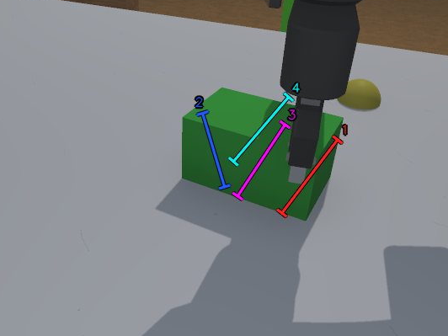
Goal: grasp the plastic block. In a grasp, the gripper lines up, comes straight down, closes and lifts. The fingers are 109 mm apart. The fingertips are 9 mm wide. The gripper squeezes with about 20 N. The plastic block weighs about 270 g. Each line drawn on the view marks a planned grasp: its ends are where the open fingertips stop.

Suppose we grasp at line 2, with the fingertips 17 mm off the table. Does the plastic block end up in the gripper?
No.
